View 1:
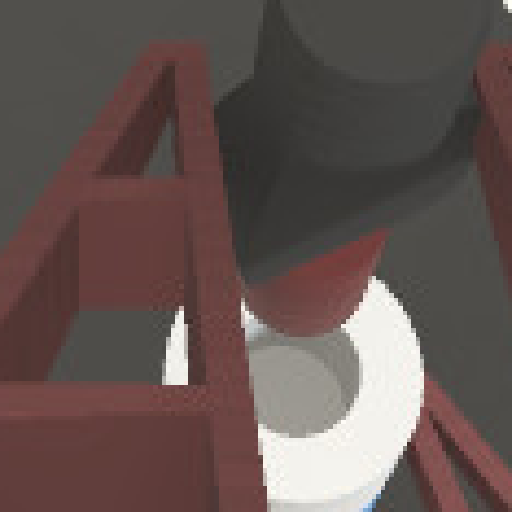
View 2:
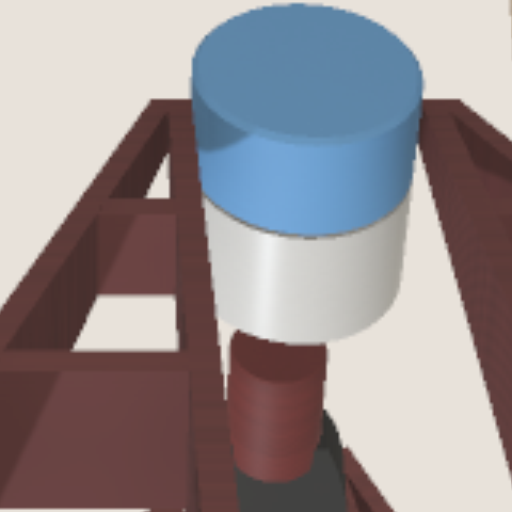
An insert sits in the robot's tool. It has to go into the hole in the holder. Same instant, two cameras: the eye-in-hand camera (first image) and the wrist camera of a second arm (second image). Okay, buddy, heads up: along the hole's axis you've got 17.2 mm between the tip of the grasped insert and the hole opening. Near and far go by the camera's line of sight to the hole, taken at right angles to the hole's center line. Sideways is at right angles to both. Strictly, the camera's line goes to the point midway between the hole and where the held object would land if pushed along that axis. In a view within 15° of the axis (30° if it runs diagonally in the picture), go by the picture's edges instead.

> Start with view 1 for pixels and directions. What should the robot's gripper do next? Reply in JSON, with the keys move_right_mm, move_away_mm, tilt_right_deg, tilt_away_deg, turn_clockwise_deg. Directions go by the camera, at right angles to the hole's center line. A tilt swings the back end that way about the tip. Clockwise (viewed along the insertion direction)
{"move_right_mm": 2.2, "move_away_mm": -3.3, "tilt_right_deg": 0, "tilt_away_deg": 0, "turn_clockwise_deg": 0}
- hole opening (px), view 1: x=294, y=369
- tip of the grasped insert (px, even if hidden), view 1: x=299, y=272
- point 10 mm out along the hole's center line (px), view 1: x=304, y=339
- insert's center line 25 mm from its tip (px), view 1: x=328, y=172
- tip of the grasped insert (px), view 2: x=278, y=346
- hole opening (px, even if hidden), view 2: x=293, y=263
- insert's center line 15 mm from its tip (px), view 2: x=272, y=432
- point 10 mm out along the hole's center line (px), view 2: x=288, y=327
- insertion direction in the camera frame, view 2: [0.00, -0.86, -0.51]
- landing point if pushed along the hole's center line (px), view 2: x=285, y=239
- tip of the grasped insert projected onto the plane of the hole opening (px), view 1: x=282, y=328
